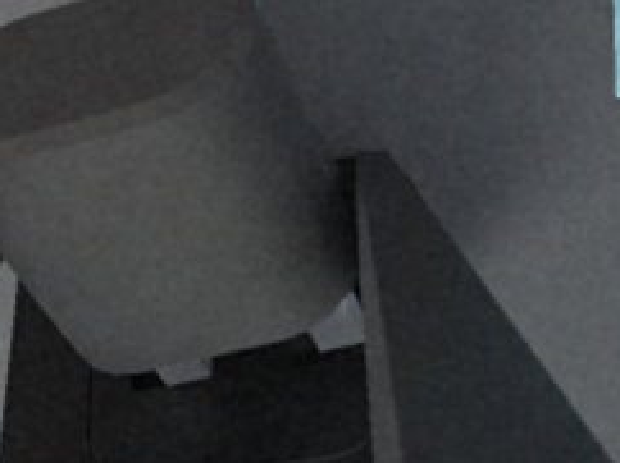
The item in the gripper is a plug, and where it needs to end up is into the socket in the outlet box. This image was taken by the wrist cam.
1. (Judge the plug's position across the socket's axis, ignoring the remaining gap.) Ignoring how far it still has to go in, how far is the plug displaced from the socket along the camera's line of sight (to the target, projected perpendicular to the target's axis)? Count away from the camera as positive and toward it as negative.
-3 mm
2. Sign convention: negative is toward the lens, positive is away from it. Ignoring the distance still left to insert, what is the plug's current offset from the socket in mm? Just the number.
-3
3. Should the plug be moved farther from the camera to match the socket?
Yes
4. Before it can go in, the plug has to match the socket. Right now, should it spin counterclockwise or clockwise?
counterclockwise
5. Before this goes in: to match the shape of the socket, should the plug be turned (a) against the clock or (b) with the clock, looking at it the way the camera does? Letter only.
a
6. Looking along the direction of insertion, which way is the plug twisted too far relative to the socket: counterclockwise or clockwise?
clockwise
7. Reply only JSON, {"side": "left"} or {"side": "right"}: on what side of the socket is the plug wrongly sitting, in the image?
{"side": "right"}
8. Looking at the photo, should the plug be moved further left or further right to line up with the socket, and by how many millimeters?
Further left, 4 mm
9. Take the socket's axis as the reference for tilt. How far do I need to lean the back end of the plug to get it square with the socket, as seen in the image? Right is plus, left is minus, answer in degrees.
19°
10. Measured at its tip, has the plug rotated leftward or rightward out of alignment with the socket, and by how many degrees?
Rightward, 19°
